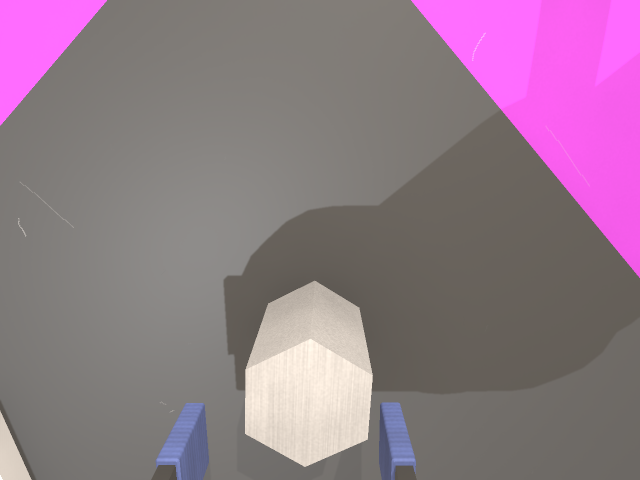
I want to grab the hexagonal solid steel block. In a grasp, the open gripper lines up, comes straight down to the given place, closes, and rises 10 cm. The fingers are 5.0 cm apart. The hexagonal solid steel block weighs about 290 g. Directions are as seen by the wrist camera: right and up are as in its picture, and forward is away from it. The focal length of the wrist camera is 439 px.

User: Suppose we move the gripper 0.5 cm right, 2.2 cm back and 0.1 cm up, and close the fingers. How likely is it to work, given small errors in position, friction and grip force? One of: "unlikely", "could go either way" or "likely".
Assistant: unlikely

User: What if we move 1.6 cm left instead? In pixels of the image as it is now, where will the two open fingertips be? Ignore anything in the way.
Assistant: (151, 432) and (323, 432)
